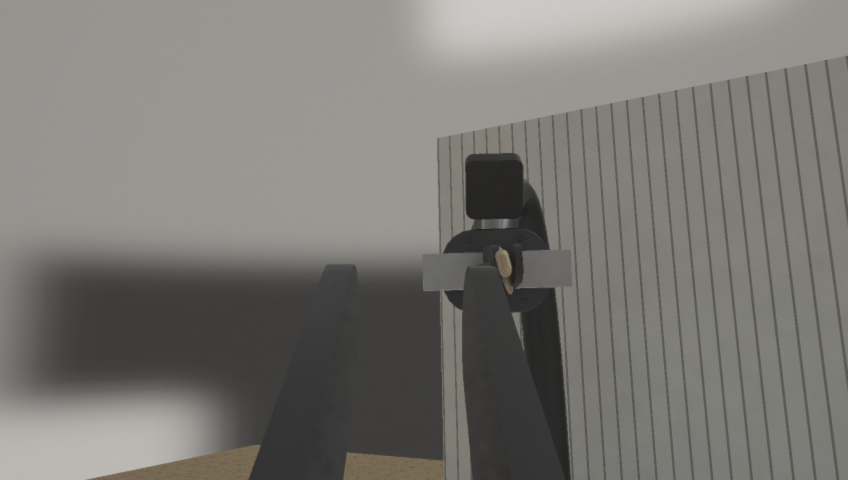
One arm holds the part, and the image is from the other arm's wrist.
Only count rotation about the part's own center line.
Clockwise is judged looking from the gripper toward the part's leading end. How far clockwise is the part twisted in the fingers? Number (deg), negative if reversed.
+12
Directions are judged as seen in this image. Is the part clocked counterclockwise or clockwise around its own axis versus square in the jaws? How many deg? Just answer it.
counterclockwise, 12°
